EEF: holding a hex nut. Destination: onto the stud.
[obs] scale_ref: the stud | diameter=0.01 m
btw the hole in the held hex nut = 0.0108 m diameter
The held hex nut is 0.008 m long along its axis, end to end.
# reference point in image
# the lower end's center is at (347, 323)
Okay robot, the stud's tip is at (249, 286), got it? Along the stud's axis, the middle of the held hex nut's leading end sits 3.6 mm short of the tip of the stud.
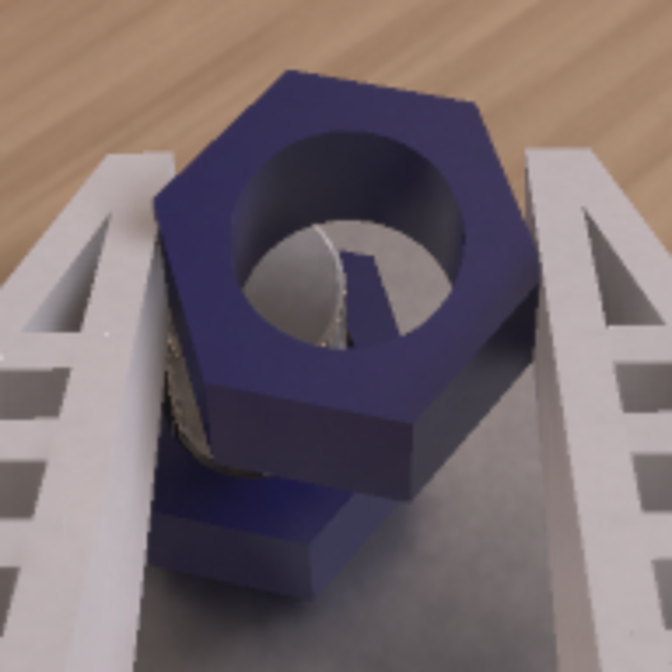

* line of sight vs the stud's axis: 25 degrees
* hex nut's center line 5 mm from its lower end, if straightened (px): (345, 276)
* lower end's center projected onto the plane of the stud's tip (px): (348, 355)
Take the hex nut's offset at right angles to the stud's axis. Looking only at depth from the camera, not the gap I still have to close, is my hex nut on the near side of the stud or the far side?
It's on the near side.
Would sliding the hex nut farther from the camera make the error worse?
No
